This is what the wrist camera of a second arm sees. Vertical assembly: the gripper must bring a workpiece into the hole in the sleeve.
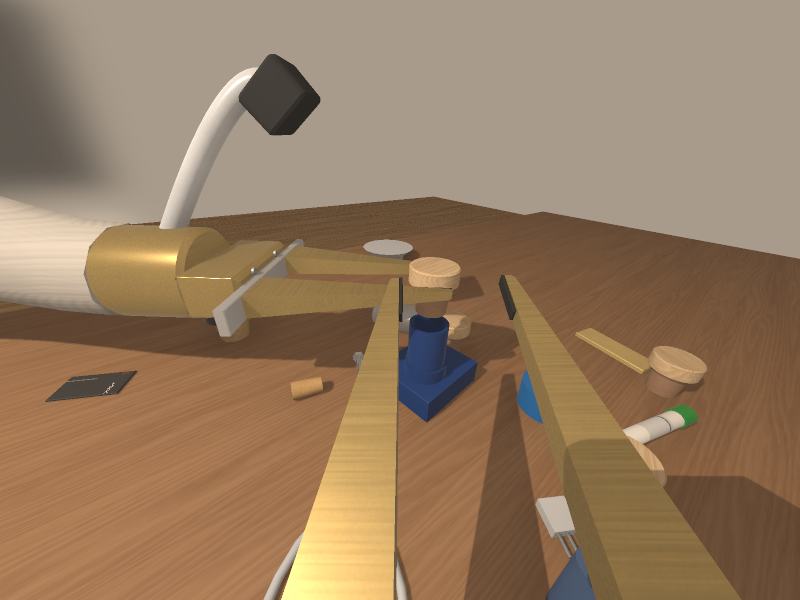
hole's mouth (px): (429, 322)
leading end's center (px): (430, 310)
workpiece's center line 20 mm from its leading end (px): (433, 285)
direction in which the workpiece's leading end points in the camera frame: [-0.04, 0.88, 0.47]
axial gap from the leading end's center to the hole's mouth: 11.0 mm
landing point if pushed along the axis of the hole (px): (429, 322)
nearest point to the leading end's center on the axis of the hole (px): (430, 310)
